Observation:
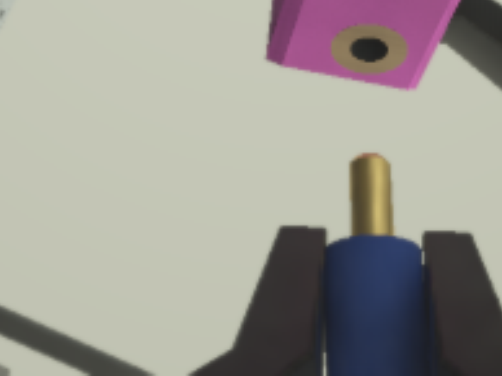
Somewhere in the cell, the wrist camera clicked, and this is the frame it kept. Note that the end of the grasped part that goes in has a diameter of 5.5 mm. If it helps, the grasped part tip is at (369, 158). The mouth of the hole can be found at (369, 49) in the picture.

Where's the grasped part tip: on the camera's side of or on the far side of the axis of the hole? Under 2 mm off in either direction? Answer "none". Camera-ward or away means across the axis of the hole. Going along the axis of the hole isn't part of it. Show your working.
Tip at (369, 158), hole at (369, 49)
Gap along the axis ≈ 16.2 mm
Pushed straight in, it lands at (368, 55)
Its miss has a component of 6.2 px away from the camera
Scale that way ≈ 4.3 px/mm
Offset = 6.2 / 4.3 = 1.4 mm
Answer: none
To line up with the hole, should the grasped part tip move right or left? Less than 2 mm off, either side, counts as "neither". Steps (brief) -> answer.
Tip at (369, 158), hole at (369, 49)
Gap along the axis ≈ 16.2 mm
Pushed straight in, it lands at (368, 55)
Its miss has a component of 0.4 px left
Scale that way ≈ 6.72 px/mm
Offset = 0.4 / 6.72 = 0.1 mm
Answer: neither
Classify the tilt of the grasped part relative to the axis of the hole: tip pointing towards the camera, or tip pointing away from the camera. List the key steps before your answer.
If it were straight, the grasped part would be seen about 59° from end-on
It's seen about 69° from end-on
Its tail end leans 69 - 59 = 10° away from the camera, so its tip points towards the camera
Answer: towards
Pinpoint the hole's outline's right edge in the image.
(388, 49)
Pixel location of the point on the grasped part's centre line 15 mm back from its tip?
(374, 287)
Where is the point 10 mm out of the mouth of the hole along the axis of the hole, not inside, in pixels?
(369, 110)
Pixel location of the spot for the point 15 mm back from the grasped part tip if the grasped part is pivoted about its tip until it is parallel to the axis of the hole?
(370, 278)
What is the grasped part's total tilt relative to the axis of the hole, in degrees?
10
